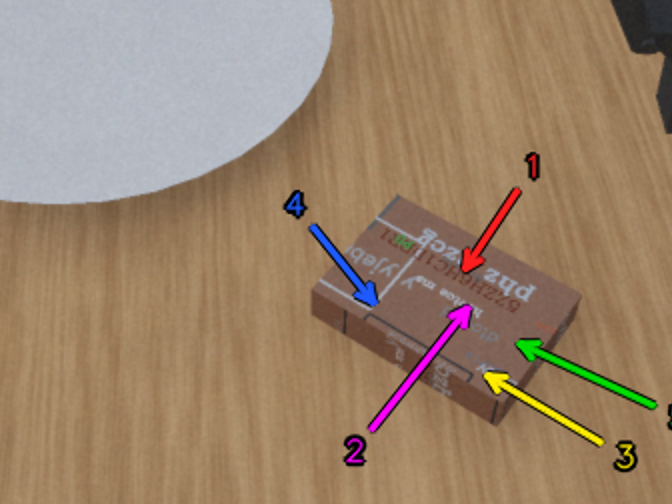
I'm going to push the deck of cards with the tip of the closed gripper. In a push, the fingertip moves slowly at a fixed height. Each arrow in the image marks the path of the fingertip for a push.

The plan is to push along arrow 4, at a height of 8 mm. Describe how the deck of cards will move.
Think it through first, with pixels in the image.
The push goes from (313, 227) to (373, 302).
In the image, it goes mostly down.
The center of mass is at (444, 304).
The push's line passes left of the center of mass.
Pushing down, left of the center of mass, turns it counterclockwise.
Answer: It slides, and turns counterclockwise by about 20° (seen from above).
